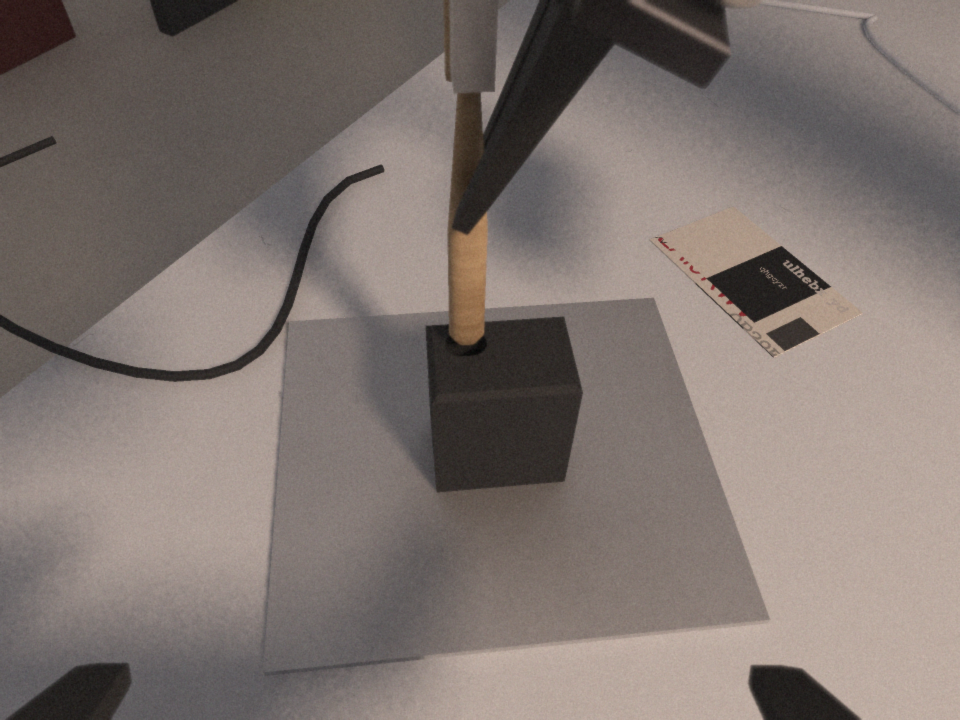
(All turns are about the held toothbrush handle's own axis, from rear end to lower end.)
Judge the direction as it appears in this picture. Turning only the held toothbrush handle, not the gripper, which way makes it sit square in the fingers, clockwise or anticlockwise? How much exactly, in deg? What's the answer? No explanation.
Clockwise, 15°
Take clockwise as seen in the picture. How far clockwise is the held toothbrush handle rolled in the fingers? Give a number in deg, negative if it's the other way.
-15
